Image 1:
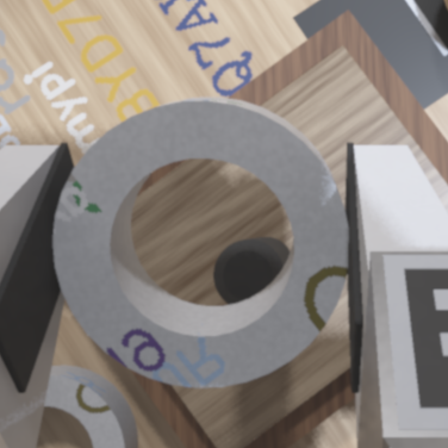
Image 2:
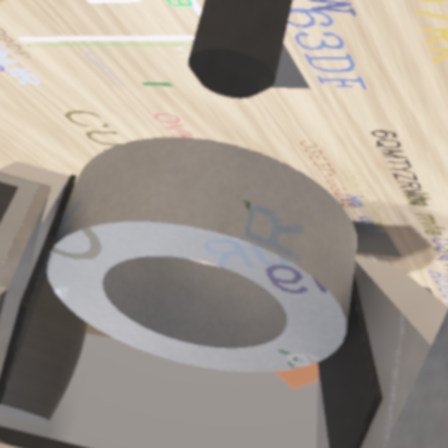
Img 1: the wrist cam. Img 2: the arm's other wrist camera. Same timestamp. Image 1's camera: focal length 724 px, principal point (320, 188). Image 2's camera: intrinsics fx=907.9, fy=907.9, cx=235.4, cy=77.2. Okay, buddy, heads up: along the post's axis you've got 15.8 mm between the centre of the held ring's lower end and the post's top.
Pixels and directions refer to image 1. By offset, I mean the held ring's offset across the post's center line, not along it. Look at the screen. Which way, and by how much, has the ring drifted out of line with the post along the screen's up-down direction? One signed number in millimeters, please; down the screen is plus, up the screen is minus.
-8 mm

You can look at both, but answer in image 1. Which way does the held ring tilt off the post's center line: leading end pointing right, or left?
Left

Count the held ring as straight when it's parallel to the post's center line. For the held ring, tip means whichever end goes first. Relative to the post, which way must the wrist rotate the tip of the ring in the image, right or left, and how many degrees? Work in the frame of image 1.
Right, 2.1 degrees

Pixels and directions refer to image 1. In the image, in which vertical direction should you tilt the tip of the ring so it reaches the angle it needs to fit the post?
Down

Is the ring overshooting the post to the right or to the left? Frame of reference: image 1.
left

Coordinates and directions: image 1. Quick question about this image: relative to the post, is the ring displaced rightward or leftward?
It's displaced leftward.
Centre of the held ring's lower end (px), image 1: (212, 228)
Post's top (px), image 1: (247, 275)
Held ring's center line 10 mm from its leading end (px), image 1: (204, 245)
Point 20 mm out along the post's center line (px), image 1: (232, 285)
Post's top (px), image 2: (228, 84)
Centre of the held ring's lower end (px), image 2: (214, 222)
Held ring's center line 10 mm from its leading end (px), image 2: (196, 293)
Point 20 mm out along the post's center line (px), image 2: (191, 232)
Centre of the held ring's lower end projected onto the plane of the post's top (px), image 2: (240, 113)
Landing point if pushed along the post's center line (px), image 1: (227, 228)
